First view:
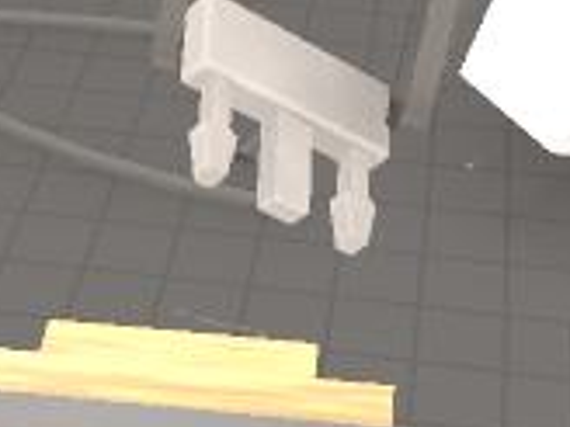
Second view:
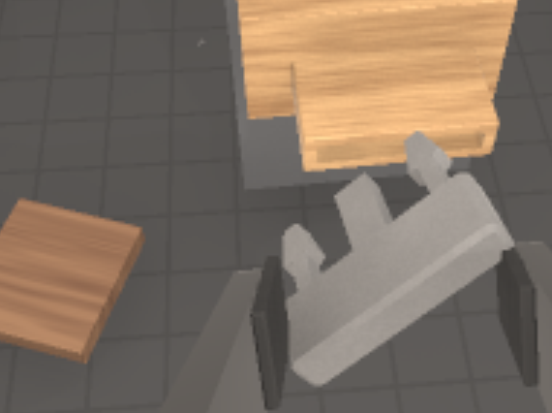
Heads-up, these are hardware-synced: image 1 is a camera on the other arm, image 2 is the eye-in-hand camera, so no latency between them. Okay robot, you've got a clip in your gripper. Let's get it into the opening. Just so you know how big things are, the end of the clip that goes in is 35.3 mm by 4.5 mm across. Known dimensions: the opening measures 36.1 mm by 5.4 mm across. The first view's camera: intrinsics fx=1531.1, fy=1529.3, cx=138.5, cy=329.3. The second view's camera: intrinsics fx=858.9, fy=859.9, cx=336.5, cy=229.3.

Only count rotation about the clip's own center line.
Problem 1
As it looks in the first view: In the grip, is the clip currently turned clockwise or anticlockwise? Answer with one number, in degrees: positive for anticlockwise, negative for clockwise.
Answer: -31.2
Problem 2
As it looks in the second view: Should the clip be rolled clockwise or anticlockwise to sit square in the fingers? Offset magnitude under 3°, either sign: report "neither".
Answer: Clockwise
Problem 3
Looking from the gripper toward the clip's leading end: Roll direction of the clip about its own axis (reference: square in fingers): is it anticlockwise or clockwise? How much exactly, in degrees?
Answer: Anticlockwise, 31.2°
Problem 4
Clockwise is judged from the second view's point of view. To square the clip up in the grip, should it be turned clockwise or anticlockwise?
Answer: Clockwise
